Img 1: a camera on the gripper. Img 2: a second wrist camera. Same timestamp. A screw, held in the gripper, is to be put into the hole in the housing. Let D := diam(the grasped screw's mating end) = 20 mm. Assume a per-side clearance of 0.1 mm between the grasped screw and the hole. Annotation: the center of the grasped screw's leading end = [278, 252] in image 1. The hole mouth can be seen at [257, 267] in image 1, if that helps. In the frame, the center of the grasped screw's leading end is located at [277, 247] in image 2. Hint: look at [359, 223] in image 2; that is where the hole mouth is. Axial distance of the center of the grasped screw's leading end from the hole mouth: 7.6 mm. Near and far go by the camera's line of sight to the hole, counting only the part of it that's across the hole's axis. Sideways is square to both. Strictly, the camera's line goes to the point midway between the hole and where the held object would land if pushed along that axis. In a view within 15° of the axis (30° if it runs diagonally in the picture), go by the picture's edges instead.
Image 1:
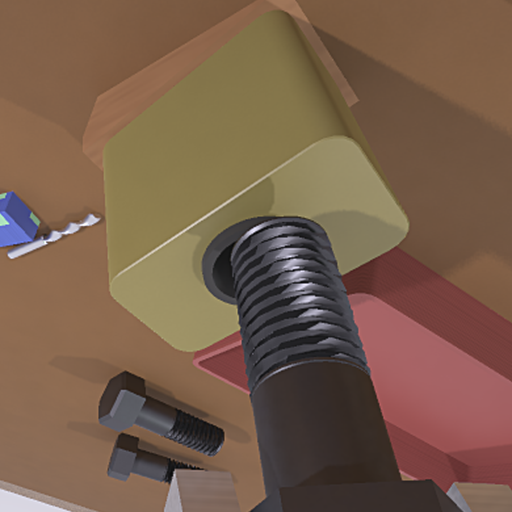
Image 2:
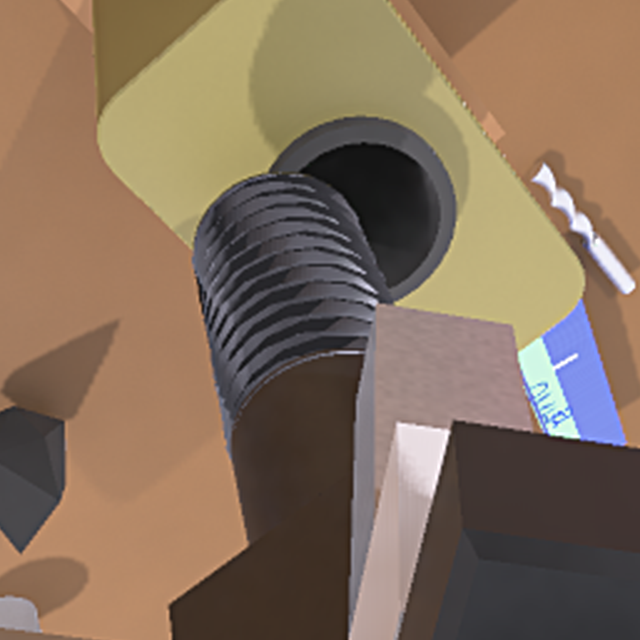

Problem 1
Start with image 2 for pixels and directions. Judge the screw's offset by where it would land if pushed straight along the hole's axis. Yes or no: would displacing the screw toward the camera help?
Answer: No

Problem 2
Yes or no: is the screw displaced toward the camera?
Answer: Yes

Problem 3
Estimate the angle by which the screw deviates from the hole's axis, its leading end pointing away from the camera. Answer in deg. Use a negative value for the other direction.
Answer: -3

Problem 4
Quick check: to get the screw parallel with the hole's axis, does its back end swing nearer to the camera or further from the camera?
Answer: Nearer

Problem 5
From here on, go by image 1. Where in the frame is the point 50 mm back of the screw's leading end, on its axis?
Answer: [326, 466]

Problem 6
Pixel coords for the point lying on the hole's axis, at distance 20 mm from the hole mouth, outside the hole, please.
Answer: [275, 333]

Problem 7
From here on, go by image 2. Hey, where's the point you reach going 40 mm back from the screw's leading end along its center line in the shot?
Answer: [343, 464]

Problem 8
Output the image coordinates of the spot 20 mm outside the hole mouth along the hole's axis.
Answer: [393, 301]

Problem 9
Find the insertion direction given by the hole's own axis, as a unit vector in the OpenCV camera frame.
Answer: [-0.20, -0.59, 0.78]

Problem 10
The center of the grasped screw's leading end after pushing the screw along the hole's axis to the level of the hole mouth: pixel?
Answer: [268, 219]

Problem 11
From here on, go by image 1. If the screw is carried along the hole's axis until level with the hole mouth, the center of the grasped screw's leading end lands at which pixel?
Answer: [271, 228]

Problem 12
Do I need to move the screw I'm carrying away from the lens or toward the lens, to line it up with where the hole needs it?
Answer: I need to move it away from the lens.

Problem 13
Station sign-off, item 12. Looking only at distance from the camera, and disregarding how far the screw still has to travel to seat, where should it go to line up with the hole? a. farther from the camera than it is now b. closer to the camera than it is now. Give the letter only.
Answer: a
